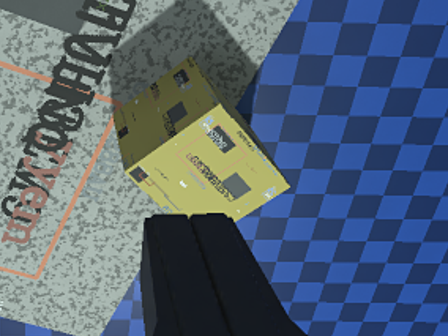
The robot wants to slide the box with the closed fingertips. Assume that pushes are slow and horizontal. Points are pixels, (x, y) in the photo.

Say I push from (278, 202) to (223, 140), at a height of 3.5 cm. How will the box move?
It slides, and turns counterclockwise by about 30° (seen from above).
